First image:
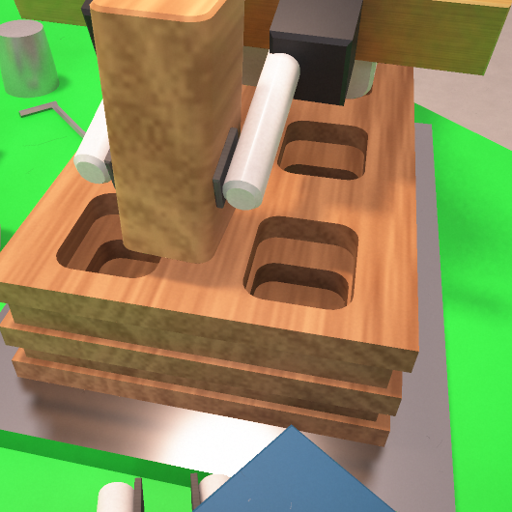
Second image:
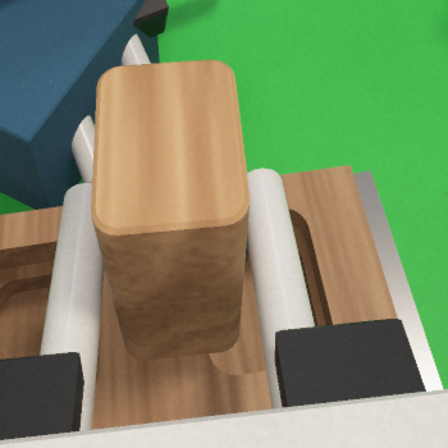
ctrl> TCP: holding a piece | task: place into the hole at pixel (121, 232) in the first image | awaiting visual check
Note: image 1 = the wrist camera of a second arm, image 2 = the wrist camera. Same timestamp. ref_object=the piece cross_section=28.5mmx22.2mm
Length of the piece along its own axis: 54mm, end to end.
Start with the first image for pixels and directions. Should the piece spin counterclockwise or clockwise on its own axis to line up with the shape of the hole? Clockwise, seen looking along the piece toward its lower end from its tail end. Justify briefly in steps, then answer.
Across its lower end, its midline runs from (143, 215) to (223, 230)
Matched to the hole, that would run from (142, 216) to (224, 228)
So it's rolled about 4° clockwise
Final answer: counterclockwise

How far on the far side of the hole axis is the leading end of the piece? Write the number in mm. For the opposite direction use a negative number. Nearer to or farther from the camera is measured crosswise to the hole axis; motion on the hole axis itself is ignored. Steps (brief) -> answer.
The first image: lower end at (183, 222), hole at (121, 232)
The second image: lower end at (179, 280), hole at (261, 284)
Let g be the gap along the axis, d the offset away from the first image's camera, and s the offset to the right in the first image
s ≈ 15.7 mm
In the first image it looks 0.5 mm out along the axis: 0.79 g + 0.61 d - 0.04 s = 0.5
In the second image it looks -1.9 mm out along the axis: 0.36 g - 0.72 d - 0.6 s = -1.9
Solving: g = 6.8 mm, d = -7.0 mm
Final answer: -7.0

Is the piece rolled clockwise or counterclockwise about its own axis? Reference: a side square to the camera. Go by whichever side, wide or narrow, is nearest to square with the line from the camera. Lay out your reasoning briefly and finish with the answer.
Across its lower end, its midline runs from (143, 215) to (223, 230)
Square to the camera, that would run from (140, 224) to (225, 220)
So it's rolled about 21° clockwise
Final answer: clockwise

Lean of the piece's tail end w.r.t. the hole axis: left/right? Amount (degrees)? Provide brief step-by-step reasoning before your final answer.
Lower end at (183, 222)
30 mm back along its center line: (177, 109)
If it were straight, that would be at (177, 109)
The difference has a component of 0.1 px right
At about 4.74 px/mm, that's 0.1 / 4.74 = 0.0 mm
Its tail end leans asin(0.0 / 30) = 0° that way
Final answer: 0°

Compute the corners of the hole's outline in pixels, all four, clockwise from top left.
(96, 190), (186, 202), (150, 281), (48, 265)

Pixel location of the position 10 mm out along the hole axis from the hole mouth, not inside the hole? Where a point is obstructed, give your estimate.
(116, 200)

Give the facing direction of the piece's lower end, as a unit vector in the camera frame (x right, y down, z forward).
[-0.01, 0.71, 0.70]

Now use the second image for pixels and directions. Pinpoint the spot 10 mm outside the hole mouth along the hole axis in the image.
(264, 265)

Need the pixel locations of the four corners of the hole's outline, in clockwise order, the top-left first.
(191, 221), (303, 204), (341, 356), (211, 380)

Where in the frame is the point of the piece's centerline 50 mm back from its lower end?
(169, 151)

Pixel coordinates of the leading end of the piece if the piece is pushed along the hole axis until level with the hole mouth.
(180, 293)

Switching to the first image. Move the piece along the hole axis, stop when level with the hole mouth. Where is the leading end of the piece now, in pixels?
(184, 243)

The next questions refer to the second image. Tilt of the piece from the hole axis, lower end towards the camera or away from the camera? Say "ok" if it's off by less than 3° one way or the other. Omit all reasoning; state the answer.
ok
